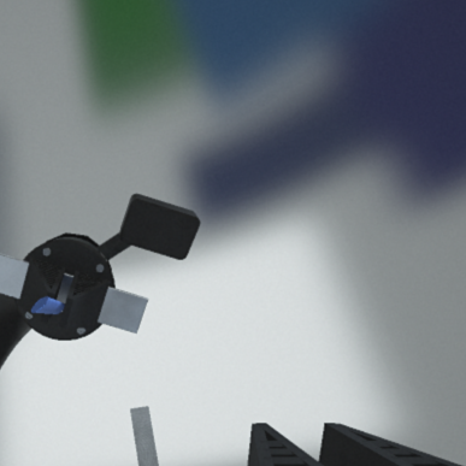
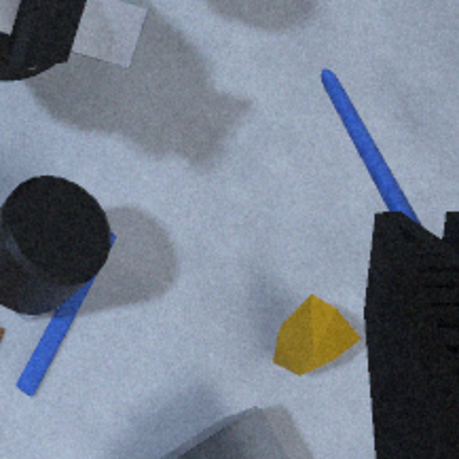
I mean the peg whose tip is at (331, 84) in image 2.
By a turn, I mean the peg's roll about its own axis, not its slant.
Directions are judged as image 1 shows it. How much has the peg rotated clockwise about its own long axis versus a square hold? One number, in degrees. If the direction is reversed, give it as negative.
32

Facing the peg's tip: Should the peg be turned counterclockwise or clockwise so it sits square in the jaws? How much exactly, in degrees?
counterclockwise, 32°
